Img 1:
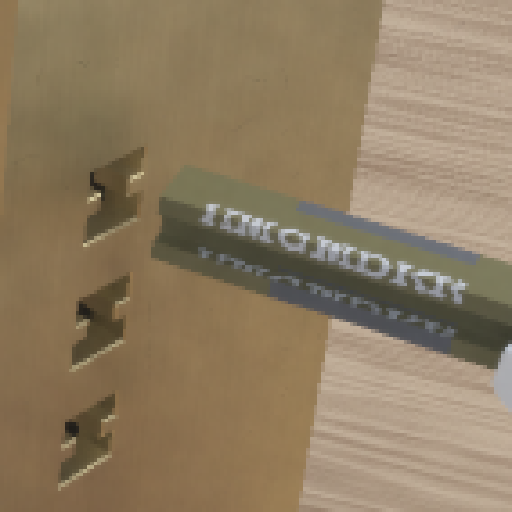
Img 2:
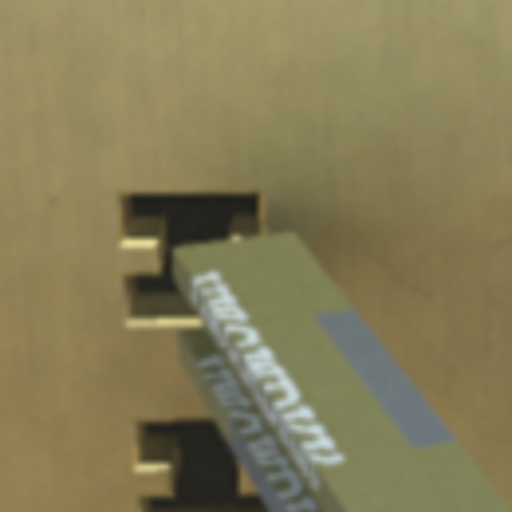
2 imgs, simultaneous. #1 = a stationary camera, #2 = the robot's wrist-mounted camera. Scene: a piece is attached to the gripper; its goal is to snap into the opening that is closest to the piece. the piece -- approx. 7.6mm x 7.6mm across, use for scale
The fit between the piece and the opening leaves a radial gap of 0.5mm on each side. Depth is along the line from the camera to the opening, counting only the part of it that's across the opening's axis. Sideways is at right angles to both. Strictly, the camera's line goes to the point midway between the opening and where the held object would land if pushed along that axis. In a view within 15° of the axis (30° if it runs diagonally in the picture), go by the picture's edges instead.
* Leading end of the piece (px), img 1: (168, 210)
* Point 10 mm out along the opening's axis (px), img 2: (178, 318)
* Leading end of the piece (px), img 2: (236, 296)
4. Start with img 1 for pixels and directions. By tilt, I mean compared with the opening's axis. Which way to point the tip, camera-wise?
Away from the camera.
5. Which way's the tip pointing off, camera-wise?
Toward the camera.
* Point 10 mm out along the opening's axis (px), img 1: (190, 234)
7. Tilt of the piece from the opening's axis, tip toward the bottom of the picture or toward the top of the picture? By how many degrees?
Down, 10 degrees
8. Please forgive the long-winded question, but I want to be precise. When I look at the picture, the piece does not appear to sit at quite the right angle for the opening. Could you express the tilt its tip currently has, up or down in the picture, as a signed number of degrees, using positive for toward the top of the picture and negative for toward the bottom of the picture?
-10°
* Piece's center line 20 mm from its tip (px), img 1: (355, 269)
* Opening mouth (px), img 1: (115, 195)
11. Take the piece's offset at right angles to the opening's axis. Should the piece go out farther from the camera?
No
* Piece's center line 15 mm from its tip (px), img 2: (303, 393)
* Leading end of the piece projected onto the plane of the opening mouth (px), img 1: (133, 193)
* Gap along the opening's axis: 4.7 mm
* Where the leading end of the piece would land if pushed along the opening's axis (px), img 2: (242, 268)
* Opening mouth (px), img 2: (193, 258)
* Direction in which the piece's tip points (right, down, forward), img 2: [-0.43, -0.35, 0.83]
